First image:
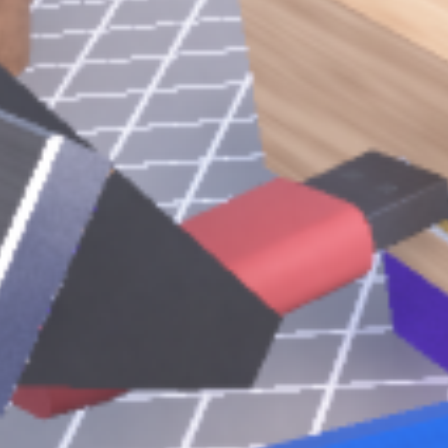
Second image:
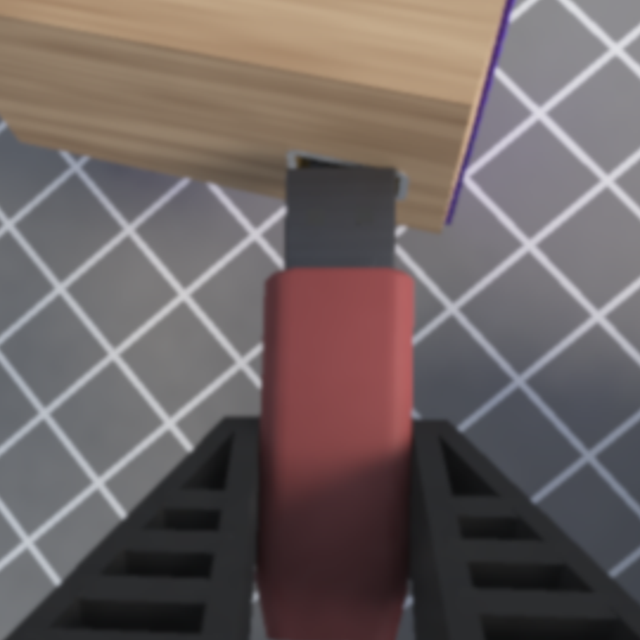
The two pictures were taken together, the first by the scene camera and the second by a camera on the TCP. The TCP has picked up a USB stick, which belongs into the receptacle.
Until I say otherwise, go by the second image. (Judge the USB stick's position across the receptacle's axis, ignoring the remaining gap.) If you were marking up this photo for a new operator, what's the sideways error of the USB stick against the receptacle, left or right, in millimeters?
Left, 0.7 mm
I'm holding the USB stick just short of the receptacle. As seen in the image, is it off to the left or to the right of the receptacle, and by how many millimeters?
To the left, 0.7 mm
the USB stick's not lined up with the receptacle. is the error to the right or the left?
to the left
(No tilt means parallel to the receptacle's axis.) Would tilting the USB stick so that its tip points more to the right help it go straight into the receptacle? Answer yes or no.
yes
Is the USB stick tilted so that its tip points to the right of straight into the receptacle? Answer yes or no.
no
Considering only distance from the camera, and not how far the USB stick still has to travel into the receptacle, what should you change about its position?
Move it farther from the camera
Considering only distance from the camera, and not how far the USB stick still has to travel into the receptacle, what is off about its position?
It is too close to the camera
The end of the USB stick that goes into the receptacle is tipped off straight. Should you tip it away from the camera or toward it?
toward
